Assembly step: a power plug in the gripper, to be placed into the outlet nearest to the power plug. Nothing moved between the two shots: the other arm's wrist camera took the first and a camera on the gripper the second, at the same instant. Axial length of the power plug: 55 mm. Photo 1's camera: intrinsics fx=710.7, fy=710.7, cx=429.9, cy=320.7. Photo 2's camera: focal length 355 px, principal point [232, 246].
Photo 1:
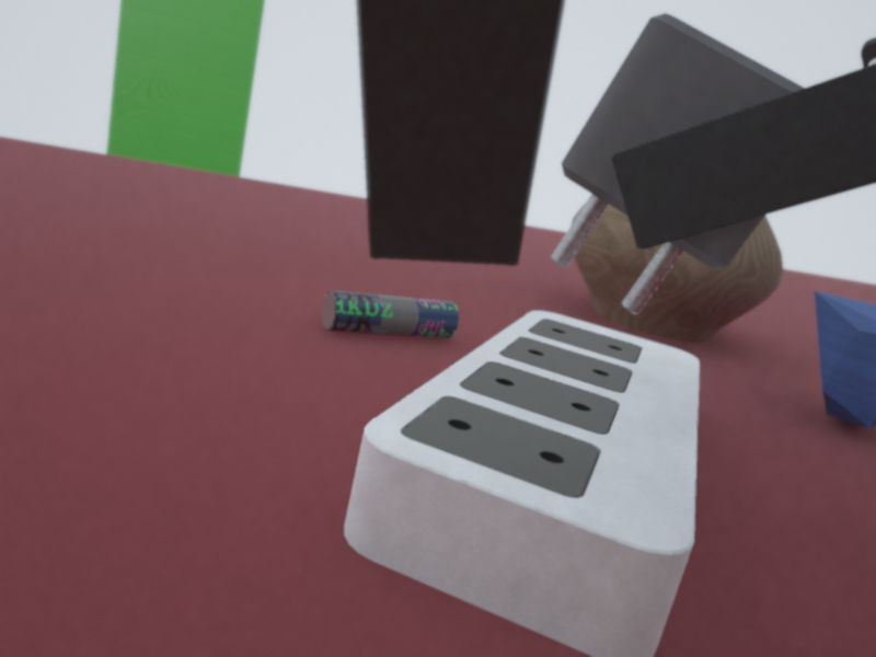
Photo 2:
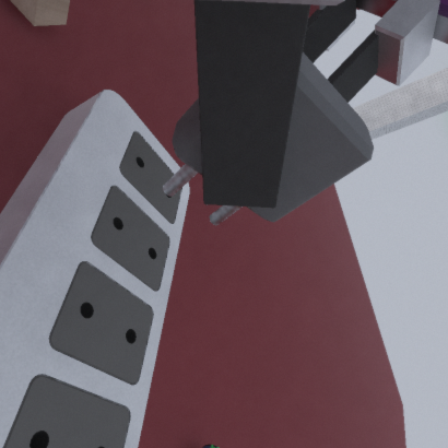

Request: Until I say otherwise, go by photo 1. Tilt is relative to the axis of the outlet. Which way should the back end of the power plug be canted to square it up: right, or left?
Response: It should be canted left.
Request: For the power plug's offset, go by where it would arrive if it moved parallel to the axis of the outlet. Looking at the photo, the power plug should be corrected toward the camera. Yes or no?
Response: No
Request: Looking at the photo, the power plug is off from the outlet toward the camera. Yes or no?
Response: Yes
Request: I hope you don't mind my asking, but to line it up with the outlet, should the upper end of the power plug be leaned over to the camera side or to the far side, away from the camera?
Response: Far side
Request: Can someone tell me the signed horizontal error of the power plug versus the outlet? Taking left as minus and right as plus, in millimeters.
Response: +5 mm
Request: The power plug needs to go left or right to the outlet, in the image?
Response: Left
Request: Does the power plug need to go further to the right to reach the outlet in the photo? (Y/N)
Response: N
